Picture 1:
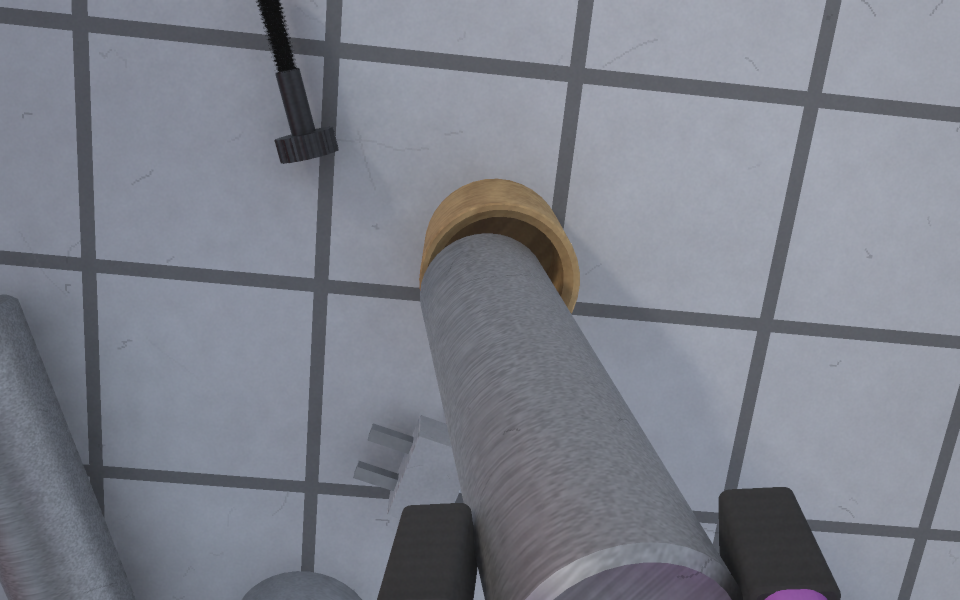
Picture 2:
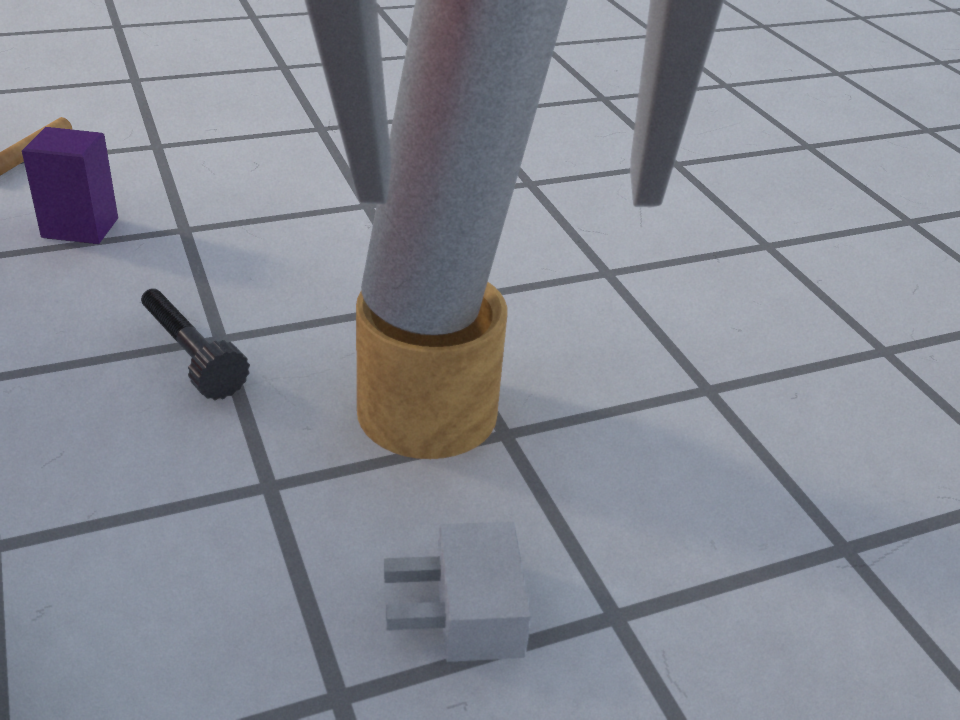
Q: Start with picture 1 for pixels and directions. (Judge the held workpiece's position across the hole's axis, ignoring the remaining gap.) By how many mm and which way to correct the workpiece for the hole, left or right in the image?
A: 4.0 mm right

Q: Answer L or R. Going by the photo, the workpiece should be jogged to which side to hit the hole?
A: R

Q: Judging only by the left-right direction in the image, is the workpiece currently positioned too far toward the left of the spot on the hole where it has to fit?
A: Yes

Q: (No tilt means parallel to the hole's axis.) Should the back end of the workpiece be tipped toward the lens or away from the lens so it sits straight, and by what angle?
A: Toward the lens, 7°

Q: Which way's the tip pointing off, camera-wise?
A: Toward the camera.

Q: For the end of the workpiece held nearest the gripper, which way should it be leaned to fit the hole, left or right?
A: left

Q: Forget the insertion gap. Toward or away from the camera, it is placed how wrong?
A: Too far away from the camera
